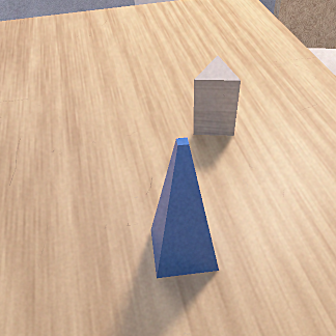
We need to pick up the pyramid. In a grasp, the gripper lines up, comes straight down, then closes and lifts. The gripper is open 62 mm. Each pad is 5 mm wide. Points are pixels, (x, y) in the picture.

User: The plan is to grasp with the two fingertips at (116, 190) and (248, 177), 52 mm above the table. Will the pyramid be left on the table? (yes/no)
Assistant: no
